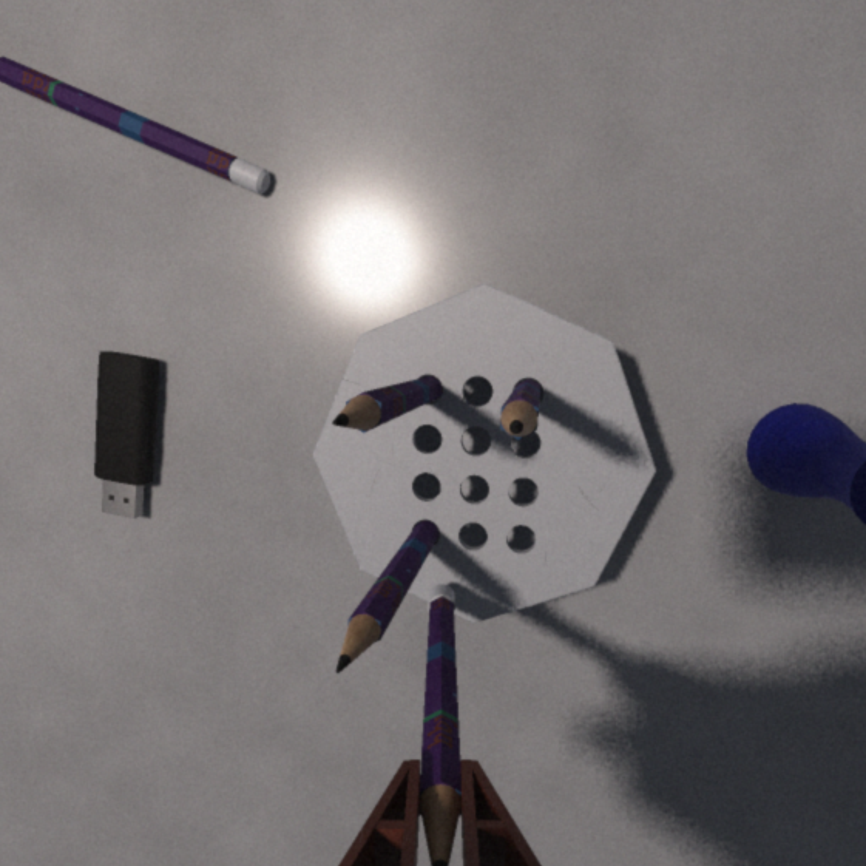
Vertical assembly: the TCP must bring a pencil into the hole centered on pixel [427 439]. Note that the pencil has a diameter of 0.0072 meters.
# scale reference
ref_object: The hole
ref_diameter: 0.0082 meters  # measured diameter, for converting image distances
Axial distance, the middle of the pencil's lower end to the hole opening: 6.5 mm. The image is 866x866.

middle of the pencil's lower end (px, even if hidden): [441, 595]
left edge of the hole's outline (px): [412, 438]
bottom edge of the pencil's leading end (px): [441, 604]
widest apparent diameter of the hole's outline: 30 px
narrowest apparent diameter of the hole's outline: 29 px
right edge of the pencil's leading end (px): [450, 595]
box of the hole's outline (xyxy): [412, 424, 442, 454]
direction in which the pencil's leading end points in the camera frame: [-0.01, -0.18, 0.98]
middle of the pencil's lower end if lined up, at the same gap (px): [423, 442]
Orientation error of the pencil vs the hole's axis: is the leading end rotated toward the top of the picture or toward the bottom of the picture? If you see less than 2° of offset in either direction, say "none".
none
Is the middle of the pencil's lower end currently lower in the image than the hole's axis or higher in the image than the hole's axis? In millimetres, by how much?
lower, 42.4 mm
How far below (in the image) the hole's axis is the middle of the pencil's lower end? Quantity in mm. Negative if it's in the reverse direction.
42.4
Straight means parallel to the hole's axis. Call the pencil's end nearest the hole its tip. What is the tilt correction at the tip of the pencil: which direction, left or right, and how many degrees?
Right, 8°
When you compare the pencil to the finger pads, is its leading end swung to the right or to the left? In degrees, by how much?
0°
